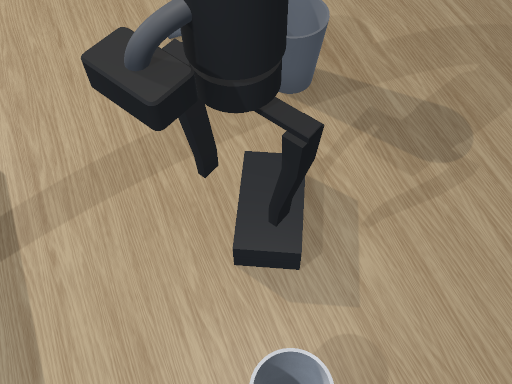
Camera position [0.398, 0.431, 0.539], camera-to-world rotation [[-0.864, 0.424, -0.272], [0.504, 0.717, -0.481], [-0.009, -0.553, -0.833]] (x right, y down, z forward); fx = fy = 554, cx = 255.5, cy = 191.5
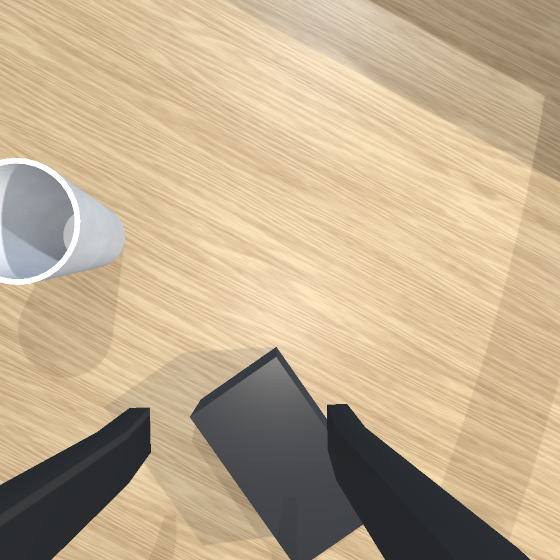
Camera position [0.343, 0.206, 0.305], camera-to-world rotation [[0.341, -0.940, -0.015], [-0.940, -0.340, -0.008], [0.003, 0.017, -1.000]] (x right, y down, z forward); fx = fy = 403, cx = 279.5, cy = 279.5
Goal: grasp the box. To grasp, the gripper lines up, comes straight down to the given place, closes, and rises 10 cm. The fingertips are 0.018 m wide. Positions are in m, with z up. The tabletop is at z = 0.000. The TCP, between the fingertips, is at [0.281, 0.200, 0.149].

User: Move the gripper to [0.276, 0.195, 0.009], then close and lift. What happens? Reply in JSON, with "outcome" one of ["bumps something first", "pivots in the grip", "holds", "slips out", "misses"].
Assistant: {"outcome": "slips out"}

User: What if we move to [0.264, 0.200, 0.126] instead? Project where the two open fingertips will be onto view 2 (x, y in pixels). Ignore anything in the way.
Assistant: [154, 444] and [308, 441]

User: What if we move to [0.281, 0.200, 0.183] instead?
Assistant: [114, 473] and [340, 469]

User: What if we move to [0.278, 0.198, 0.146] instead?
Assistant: [155, 434] and [329, 431]

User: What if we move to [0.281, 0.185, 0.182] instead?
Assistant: [164, 489] and [388, 485]

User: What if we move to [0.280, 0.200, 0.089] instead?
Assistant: [185, 388] and [313, 385]

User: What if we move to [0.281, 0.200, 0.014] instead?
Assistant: [209, 357] and [304, 356]

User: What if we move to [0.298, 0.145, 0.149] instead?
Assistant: [297, 436] and [474, 433]

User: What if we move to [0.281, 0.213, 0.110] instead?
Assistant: [152, 390] and [294, 388]
